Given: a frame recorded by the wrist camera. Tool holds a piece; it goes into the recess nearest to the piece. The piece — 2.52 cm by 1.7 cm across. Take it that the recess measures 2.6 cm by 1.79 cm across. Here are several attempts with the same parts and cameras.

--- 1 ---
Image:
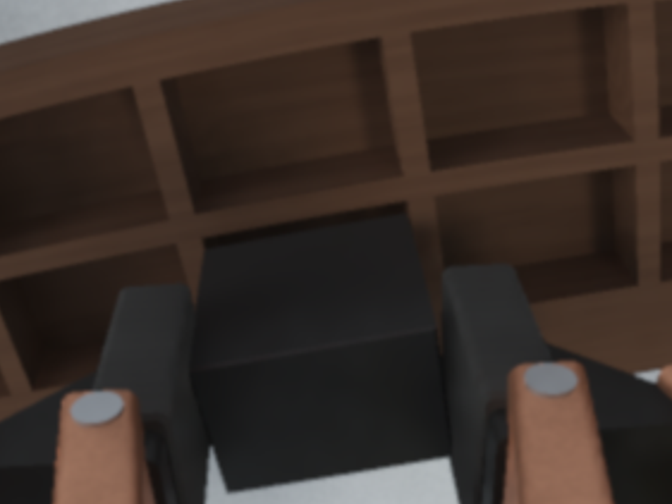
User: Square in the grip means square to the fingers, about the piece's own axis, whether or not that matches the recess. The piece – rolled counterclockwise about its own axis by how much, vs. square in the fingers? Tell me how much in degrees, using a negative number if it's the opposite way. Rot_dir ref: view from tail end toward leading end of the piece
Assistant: 7
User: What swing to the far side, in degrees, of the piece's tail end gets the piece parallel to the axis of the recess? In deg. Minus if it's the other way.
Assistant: 0
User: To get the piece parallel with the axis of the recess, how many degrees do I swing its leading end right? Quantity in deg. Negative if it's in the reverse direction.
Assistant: 0
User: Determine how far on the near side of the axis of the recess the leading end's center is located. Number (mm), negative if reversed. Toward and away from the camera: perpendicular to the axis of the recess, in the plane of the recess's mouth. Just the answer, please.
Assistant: -0.2
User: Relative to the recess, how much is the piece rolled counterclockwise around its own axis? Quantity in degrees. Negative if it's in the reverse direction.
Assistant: 0
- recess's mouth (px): [316, 280]

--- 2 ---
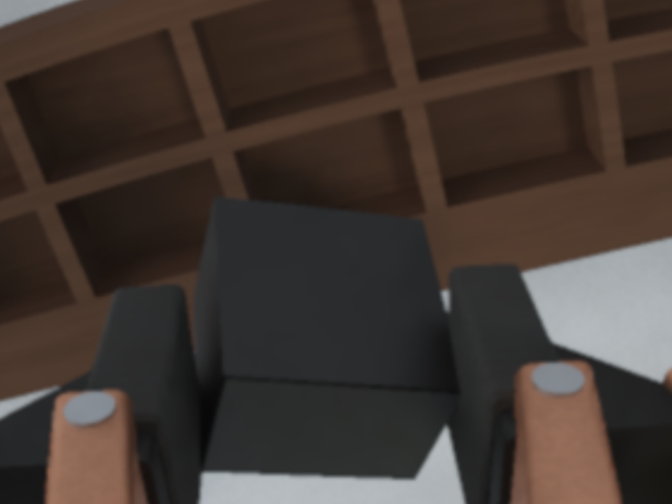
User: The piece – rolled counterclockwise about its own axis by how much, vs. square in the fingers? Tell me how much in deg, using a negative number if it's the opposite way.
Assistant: -16
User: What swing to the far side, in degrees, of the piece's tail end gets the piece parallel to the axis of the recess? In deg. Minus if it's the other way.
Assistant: -17
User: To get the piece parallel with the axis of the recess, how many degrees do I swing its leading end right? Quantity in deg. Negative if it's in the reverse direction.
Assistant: 3
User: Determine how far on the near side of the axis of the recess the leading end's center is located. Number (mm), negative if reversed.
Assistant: 3.2
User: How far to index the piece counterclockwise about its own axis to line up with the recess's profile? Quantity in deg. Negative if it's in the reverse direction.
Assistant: 27
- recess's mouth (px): [331, 182]

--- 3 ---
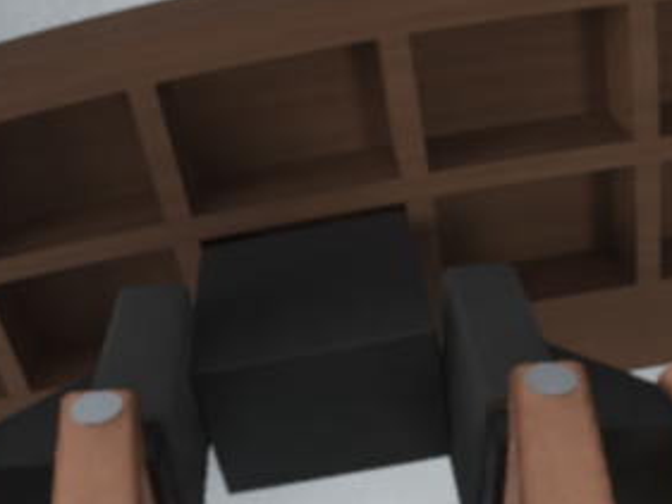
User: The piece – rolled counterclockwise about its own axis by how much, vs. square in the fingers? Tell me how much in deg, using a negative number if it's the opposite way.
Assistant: 8
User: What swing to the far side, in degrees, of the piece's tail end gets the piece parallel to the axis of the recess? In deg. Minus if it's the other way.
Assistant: 0
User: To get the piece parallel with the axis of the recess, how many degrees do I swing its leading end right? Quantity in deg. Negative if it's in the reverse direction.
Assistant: 0
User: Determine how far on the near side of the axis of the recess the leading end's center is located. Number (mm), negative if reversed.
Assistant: 0.1
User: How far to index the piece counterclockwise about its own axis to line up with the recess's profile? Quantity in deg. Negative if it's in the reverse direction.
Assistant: 0
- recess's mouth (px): [315, 281]

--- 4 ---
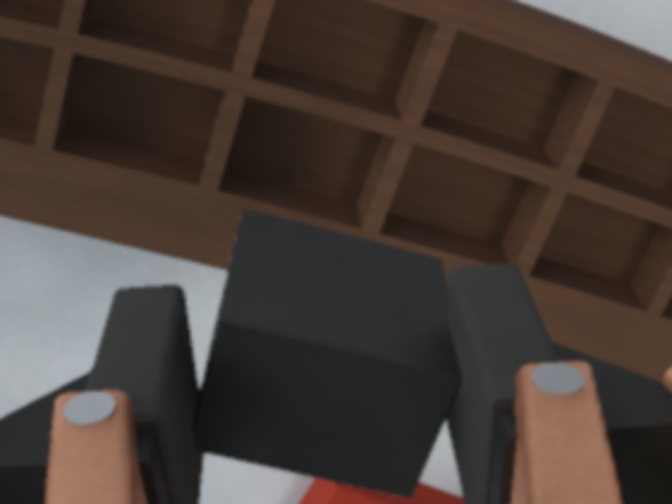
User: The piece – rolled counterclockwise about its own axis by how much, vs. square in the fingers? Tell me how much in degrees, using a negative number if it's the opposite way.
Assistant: -18
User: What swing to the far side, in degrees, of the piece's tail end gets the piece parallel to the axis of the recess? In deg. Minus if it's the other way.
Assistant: 1
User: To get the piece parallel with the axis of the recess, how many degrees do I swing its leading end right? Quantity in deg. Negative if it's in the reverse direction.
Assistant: -3
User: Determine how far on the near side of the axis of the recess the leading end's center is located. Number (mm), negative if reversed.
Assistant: 1.1
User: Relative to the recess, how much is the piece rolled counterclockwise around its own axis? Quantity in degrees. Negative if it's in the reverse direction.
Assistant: 2
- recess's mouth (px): [305, 164]

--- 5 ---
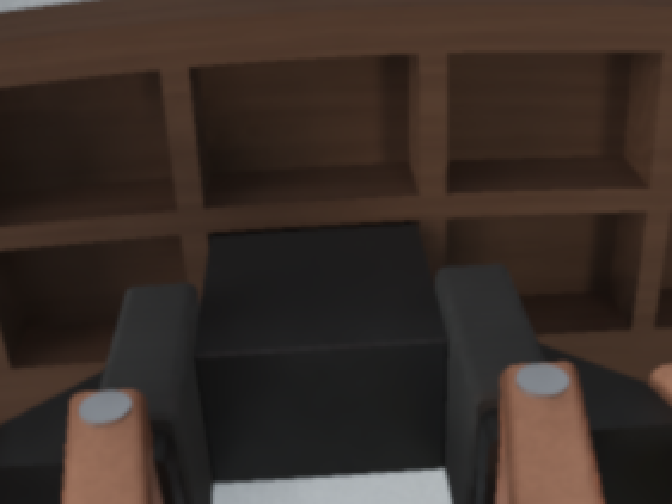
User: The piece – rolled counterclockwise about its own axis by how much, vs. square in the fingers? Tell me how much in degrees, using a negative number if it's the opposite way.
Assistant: 0
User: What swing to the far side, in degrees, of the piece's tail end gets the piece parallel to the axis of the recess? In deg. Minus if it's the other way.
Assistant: 0
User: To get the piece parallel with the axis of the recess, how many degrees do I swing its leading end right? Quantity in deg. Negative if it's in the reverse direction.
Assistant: 0
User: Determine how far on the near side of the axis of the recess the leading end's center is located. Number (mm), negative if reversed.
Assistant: 0.0
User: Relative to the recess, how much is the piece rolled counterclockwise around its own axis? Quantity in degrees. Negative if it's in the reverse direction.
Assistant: 0
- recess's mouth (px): [317, 289]

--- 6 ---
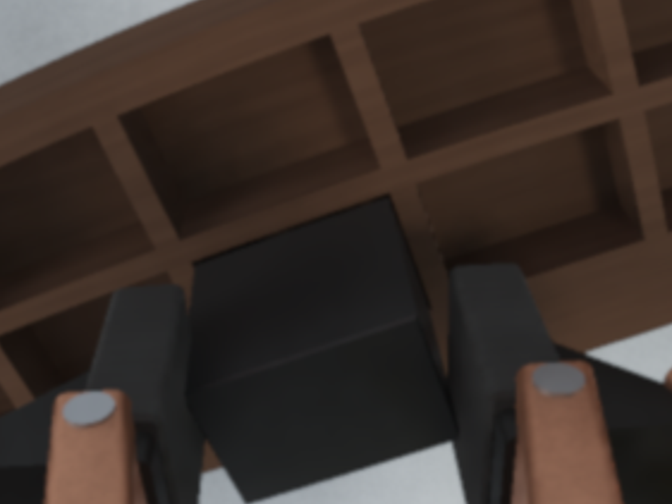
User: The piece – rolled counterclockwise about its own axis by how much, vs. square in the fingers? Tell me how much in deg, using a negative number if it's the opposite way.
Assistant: 17
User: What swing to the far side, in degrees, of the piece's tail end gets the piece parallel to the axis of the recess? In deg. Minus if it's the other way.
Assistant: 0
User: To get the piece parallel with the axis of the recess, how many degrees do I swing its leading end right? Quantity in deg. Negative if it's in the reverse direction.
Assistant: 0
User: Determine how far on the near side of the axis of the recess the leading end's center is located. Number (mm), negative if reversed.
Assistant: 0.0
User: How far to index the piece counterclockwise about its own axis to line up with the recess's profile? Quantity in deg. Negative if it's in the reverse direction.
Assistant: 0
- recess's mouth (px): [313, 285]

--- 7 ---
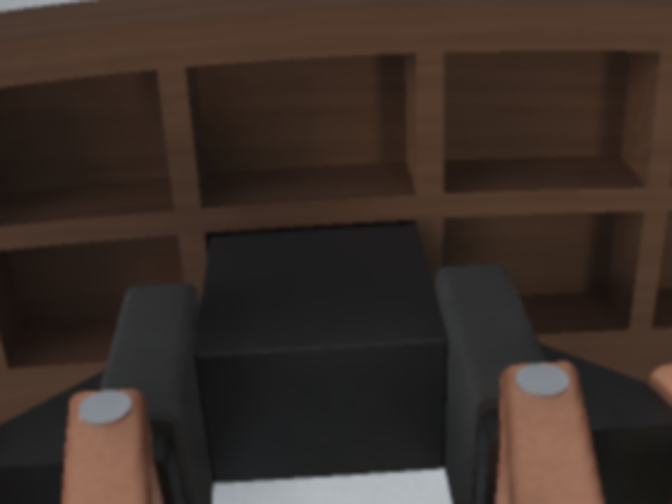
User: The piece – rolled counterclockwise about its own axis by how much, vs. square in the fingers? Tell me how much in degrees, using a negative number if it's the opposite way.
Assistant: 0
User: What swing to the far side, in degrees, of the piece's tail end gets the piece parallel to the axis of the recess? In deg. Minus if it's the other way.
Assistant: 0
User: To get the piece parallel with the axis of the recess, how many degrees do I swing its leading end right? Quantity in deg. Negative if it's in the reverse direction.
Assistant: 0
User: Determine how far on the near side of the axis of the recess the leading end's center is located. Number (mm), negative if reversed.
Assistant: -0.1
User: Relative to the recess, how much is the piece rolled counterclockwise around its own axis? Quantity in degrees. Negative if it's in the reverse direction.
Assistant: 0
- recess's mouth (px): [314, 288]

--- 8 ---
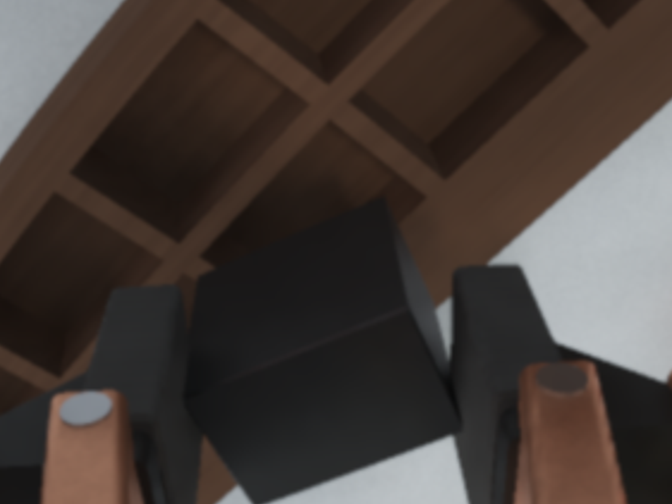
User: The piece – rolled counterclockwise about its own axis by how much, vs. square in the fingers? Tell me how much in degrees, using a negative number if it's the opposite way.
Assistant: 22
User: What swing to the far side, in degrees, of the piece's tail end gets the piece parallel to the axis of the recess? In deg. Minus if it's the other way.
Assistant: 7
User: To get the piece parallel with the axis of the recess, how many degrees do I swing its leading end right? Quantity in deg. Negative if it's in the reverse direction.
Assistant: -4
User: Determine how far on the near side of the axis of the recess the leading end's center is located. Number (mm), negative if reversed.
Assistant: -3.1
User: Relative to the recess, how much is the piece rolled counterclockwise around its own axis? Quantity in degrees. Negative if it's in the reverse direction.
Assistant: -23
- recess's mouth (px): [312, 226]
